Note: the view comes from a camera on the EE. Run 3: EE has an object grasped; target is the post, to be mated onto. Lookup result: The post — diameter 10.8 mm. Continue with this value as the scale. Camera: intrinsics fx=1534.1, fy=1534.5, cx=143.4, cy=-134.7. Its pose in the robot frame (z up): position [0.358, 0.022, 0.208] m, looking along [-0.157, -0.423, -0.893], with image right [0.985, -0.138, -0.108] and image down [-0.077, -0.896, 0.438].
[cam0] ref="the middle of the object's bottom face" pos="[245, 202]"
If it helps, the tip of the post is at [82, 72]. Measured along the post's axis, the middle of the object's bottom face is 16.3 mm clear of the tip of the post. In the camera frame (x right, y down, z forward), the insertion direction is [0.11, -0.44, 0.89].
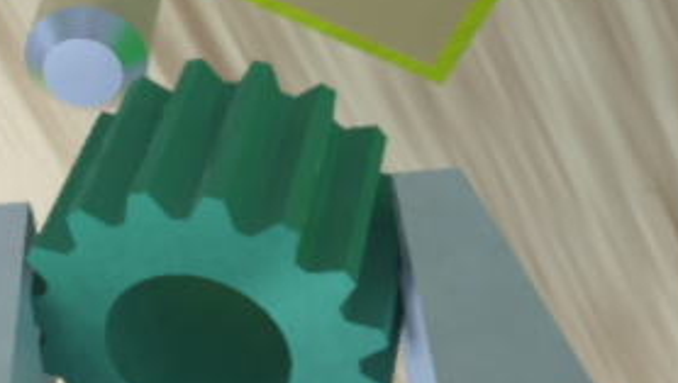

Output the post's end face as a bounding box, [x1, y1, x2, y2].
[43, 38, 122, 105]

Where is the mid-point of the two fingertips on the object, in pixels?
[218, 258]

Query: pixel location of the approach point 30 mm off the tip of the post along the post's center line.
[19, 319]

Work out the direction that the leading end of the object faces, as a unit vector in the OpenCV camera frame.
[0.26, -0.43, 0.86]

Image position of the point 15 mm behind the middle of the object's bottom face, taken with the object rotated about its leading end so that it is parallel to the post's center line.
[234, 346]

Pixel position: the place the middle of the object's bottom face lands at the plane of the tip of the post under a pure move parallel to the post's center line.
[255, 80]

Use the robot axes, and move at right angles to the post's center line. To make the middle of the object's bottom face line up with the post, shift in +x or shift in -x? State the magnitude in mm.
-x, 14.6 mm

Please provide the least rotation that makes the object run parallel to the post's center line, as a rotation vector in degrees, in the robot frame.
[1, 9, 0]

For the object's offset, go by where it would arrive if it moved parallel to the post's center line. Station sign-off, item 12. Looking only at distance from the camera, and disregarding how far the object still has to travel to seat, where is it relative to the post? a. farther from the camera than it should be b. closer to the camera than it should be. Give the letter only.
b

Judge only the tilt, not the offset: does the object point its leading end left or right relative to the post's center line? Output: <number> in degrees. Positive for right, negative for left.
9

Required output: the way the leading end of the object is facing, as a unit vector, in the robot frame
[0.15, -0.02, -0.99]

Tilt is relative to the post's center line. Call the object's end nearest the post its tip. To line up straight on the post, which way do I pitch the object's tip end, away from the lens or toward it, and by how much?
Away from the lens, 2°
